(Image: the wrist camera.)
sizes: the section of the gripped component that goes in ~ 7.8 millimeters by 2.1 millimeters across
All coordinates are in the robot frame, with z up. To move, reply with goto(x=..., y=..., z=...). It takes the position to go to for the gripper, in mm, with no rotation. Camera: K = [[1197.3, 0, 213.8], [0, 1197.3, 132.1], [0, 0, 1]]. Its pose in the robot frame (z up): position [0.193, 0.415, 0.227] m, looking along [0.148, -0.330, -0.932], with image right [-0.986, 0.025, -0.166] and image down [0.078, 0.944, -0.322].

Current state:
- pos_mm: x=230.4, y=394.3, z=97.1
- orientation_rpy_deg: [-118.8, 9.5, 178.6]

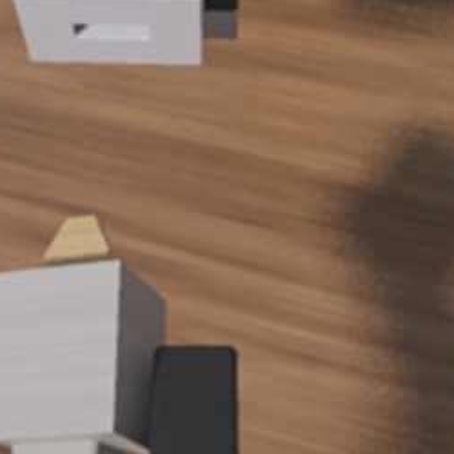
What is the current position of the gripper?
x=230.4, y=394.3, z=97.1

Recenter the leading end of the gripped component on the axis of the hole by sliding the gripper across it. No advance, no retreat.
goto(x=227.0, y=393.9, z=102.4)
